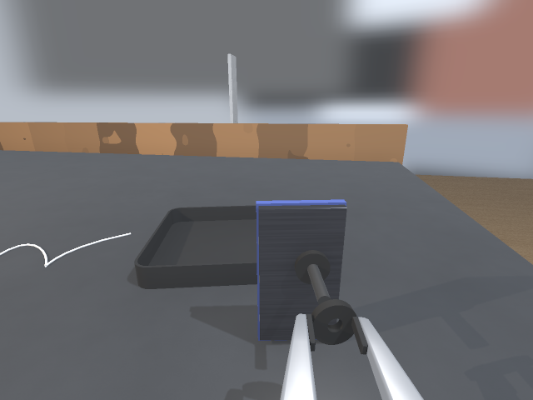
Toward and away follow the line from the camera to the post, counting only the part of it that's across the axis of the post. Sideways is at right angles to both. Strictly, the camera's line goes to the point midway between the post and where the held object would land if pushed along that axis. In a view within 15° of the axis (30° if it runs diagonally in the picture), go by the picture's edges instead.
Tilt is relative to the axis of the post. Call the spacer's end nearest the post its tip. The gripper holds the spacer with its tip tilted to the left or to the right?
The tip is tilted to the left.
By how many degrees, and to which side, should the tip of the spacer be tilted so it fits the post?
5° to the right
